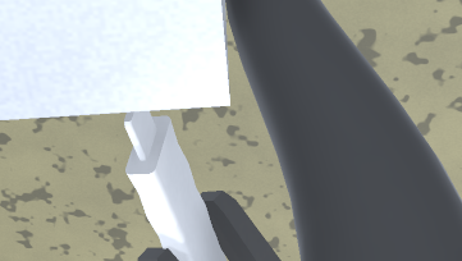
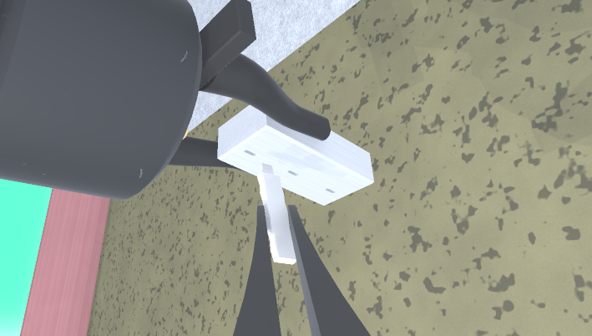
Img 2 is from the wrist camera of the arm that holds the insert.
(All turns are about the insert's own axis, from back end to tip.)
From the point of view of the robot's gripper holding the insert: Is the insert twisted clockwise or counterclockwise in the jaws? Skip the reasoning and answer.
clockwise
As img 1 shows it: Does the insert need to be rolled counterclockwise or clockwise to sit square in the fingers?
clockwise
